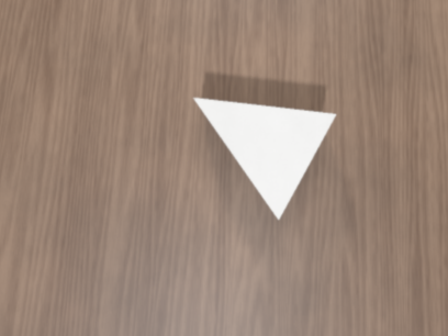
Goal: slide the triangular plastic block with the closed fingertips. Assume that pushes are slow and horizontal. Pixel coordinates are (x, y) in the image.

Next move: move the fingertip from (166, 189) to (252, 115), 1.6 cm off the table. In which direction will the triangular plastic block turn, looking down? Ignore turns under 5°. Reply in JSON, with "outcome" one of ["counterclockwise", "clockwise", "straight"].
{"outcome": "clockwise"}
